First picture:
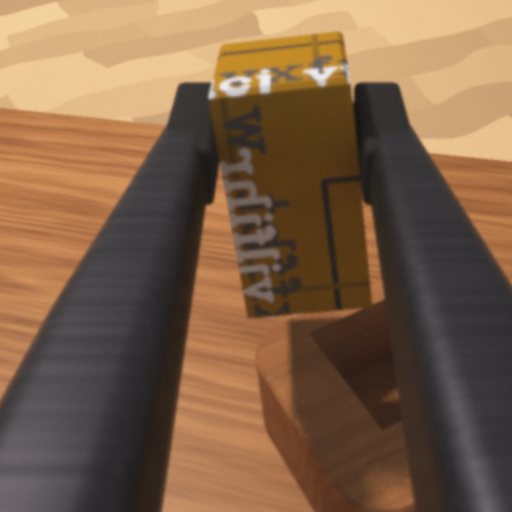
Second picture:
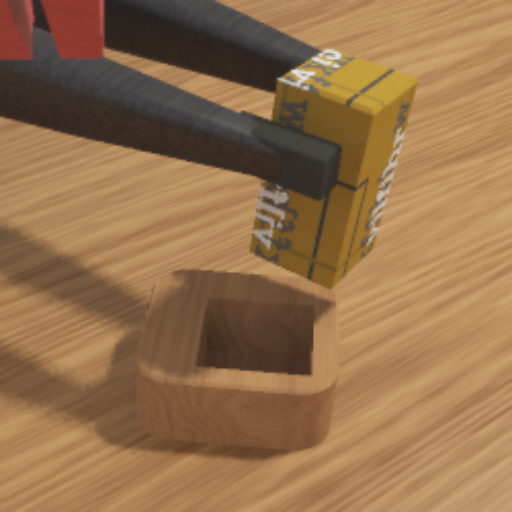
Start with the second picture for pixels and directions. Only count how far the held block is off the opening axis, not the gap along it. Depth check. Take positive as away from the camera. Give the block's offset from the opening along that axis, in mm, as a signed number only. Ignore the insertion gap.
+13.8
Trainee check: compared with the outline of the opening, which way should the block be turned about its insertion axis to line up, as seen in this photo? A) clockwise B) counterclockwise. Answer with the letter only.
B
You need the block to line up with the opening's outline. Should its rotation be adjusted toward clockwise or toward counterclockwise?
It should be adjusted toward counterclockwise.
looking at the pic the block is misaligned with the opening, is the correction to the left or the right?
to the left
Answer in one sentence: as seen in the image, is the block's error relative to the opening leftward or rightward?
Its error is rightward.
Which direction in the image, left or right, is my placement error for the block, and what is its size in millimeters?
Right, 11.7 mm
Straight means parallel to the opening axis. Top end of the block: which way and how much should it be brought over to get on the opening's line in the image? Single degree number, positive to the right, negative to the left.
-5°
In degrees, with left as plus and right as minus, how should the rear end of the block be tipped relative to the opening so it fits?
+5°
